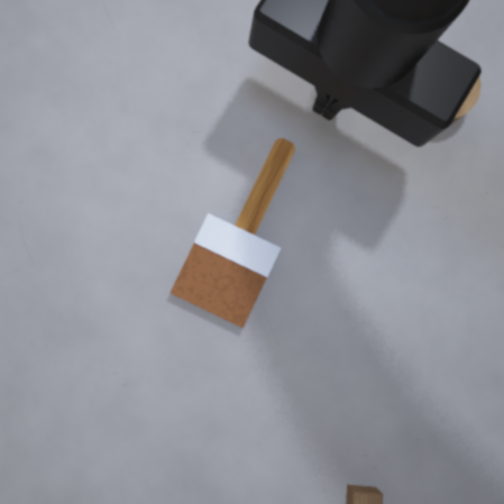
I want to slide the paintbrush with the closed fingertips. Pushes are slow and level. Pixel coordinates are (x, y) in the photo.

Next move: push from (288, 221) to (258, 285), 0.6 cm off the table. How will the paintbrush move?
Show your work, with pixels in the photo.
In the photo, it goes mostly down.
The center of mass is at (237, 244).
The push's line passes right of the center of mass.
Pushing down, right of the center of mass, turns it clockwise.
Answer: It slides, and turns clockwise by about 30° (seen from above).
